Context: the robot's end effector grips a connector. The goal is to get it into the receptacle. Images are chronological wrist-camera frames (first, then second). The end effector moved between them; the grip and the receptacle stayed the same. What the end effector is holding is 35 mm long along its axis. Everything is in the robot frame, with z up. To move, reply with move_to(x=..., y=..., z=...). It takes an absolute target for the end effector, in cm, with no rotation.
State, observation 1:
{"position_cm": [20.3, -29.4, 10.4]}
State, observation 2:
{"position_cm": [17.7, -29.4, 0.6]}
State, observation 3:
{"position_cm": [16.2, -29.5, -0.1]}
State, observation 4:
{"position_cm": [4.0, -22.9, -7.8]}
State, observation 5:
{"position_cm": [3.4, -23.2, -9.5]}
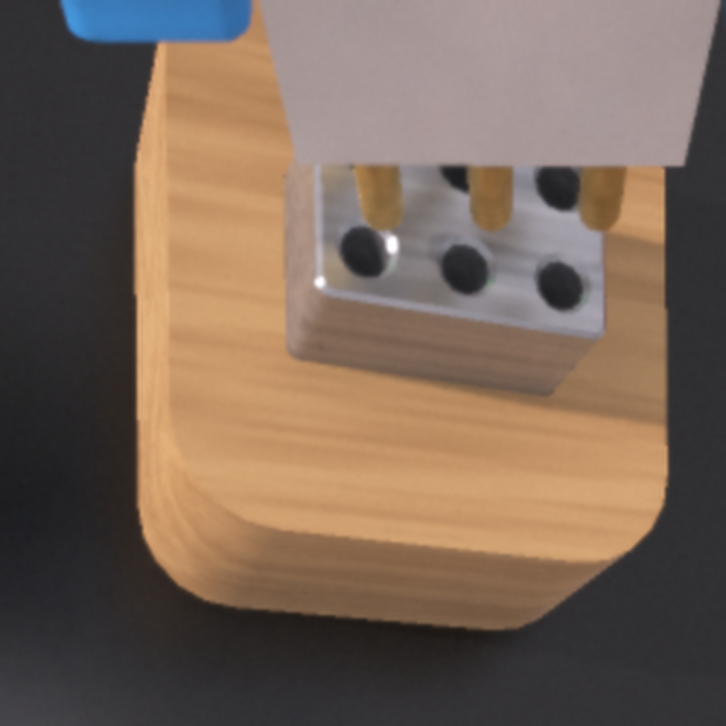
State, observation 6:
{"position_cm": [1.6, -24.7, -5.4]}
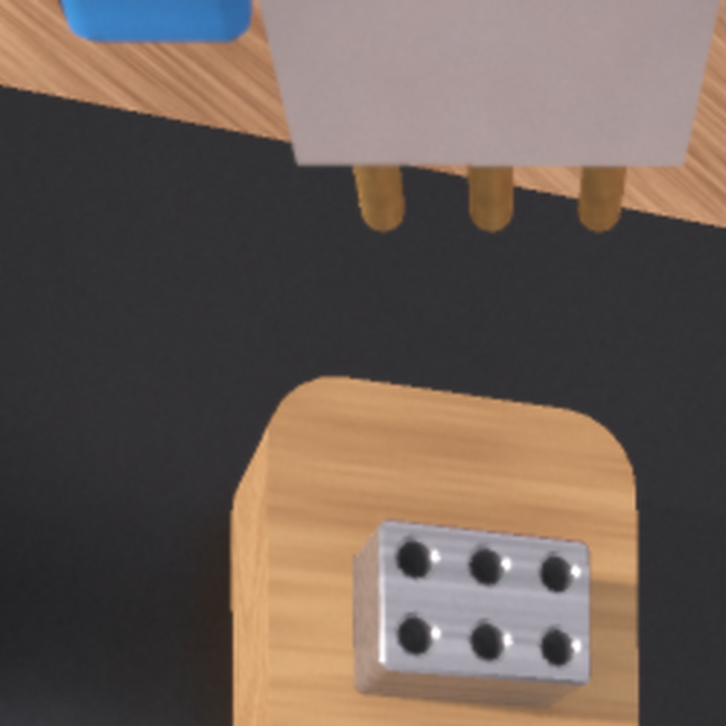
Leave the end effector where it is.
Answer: move_to(x=1.6, y=-24.7, z=-5.4)
